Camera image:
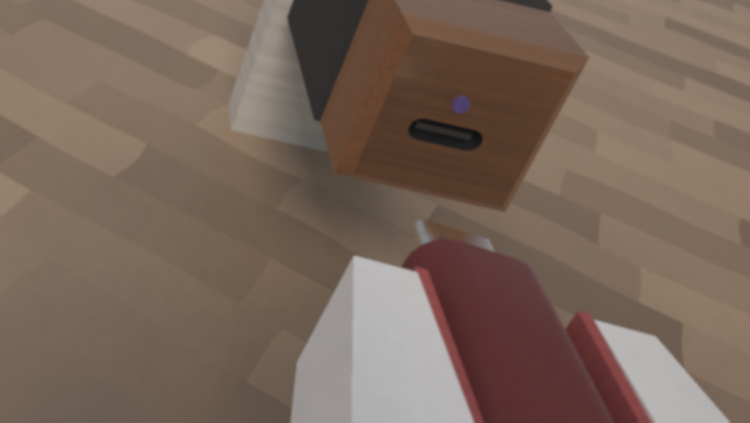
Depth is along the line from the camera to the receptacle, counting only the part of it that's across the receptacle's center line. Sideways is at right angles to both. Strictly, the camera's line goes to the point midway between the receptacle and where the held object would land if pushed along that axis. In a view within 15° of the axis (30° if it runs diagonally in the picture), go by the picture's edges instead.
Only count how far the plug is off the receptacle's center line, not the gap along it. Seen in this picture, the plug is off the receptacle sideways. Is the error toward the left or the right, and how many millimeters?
Toward the left, 3.9 mm
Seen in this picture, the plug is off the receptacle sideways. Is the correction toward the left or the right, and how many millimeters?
Toward the right, 3.9 mm
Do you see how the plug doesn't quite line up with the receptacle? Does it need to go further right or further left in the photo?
It needs to go further right.
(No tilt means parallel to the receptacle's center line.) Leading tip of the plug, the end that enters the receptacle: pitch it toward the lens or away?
Toward the lens
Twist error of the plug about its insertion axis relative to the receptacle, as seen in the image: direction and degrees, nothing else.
clockwise 3°
